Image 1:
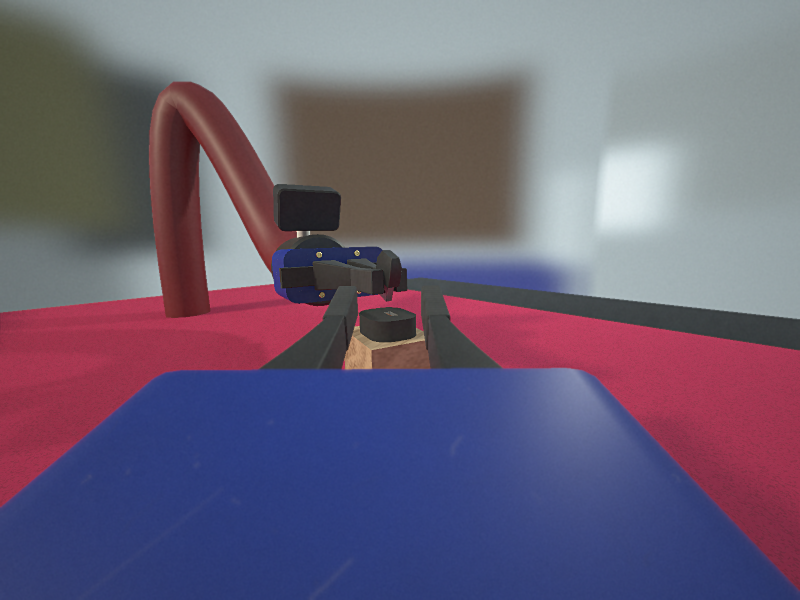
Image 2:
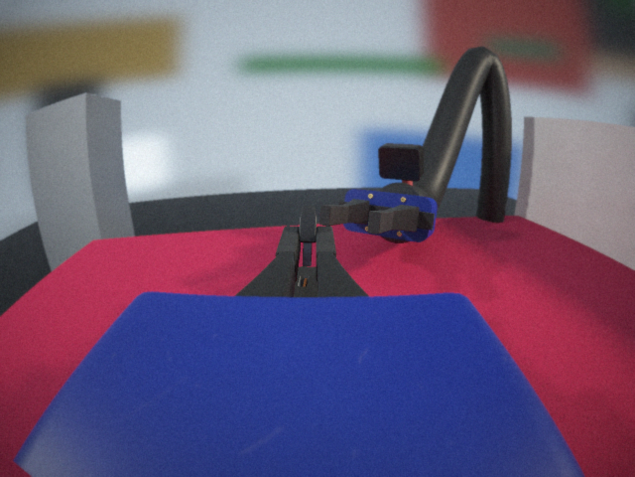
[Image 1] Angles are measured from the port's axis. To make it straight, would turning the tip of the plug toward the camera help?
Yes
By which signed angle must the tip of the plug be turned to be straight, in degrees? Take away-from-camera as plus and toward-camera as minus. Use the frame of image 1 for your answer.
-20.3°
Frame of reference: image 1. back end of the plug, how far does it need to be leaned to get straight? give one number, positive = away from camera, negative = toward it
+20.3°
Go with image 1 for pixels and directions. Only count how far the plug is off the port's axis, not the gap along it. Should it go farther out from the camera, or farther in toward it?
Farther in toward the camera, 2 mm.
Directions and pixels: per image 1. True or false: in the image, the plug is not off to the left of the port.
False
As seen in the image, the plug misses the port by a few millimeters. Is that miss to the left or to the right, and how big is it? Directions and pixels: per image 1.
To the left, 4 mm
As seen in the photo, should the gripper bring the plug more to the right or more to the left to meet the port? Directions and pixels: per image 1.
It should bring it more to the right.
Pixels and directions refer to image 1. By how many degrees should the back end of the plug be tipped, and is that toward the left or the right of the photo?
8.3°, toward the left.
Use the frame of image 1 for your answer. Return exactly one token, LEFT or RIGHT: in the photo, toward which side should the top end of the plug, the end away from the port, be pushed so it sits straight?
LEFT
